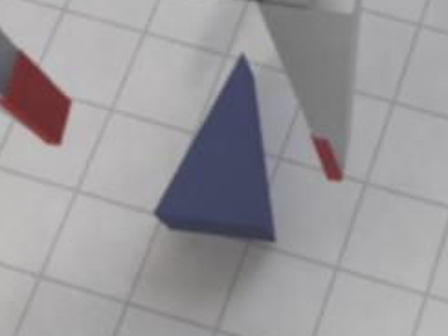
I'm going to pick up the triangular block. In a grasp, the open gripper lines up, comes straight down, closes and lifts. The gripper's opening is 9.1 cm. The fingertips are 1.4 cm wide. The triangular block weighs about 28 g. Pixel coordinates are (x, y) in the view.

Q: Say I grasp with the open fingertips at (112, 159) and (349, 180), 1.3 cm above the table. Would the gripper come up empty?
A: No.
